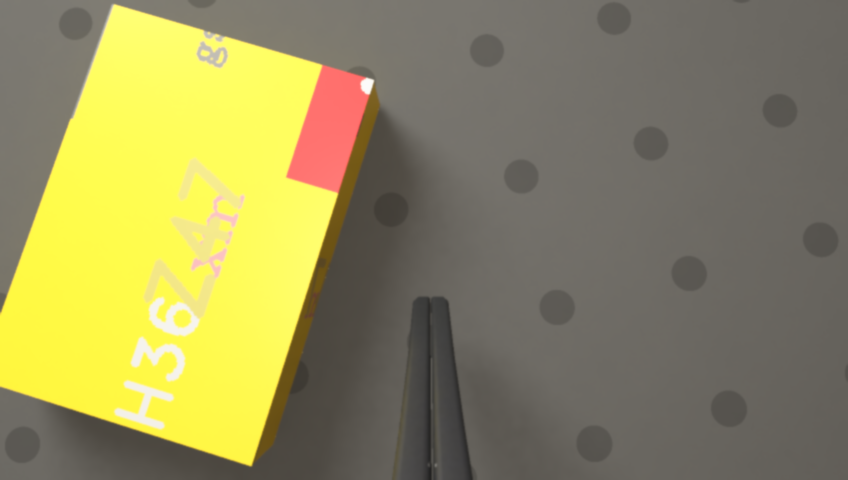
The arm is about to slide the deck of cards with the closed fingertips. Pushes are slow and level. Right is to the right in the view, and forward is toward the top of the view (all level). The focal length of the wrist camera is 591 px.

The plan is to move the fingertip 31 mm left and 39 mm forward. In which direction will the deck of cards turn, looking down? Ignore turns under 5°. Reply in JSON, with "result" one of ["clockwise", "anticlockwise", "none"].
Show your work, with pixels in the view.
The push goes from [430, 304] to [293, 134].
In the view, it goes mostly up.
The center of mass is at [195, 230]. Projected to the push's height, it's at [190, 229].
The push's line passes right of the center of mass.
Pushing up, right of the center of mass, turns it counterclockwise.
Answer: {"result": "anticlockwise"}

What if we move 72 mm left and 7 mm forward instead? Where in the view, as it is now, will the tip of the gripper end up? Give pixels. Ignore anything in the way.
[111, 273]
